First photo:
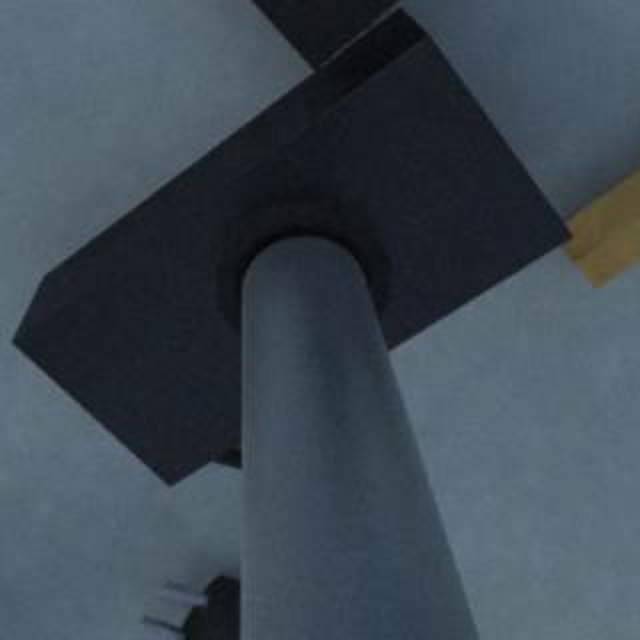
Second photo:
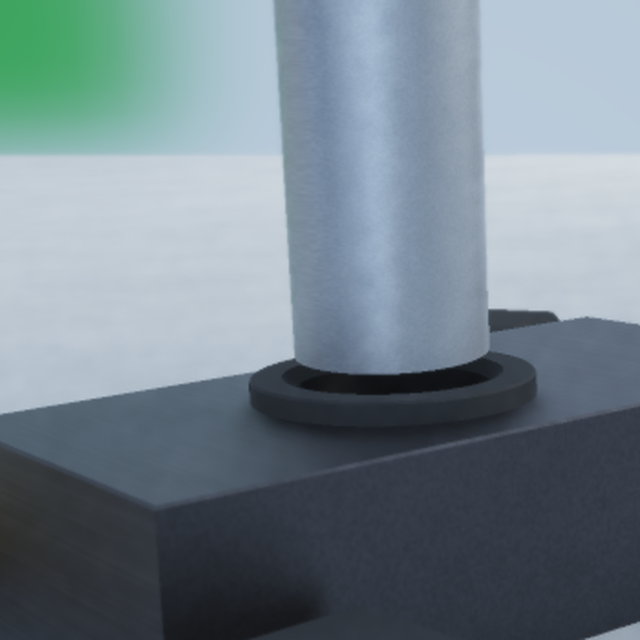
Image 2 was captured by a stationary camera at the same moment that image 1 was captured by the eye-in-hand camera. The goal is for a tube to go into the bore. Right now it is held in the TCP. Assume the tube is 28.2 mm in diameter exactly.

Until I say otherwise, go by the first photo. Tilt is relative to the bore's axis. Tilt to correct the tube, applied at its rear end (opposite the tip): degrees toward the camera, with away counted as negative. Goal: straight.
-3°
